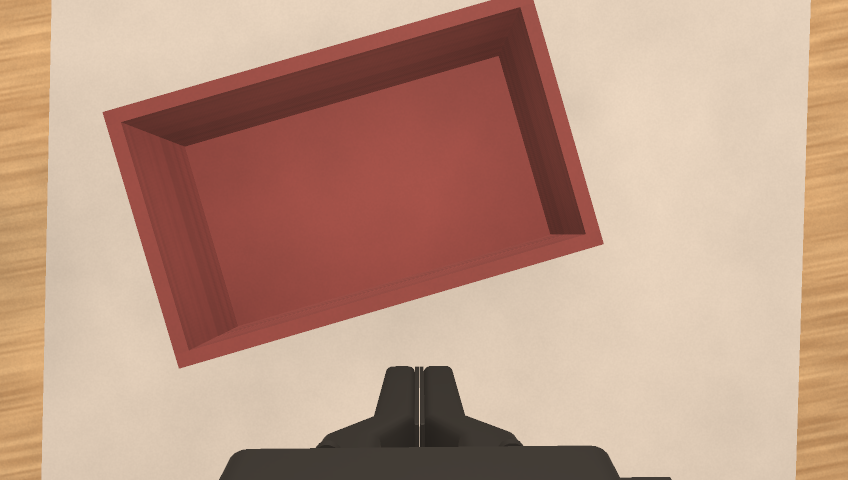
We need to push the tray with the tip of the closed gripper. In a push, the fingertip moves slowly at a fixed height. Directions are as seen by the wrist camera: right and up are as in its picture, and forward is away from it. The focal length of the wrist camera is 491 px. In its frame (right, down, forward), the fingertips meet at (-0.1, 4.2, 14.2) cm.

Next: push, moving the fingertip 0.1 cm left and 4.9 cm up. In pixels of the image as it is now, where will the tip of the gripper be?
(416, 217)

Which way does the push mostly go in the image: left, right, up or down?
up

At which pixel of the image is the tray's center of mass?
(364, 187)

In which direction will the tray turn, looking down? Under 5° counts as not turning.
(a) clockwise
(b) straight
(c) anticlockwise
c
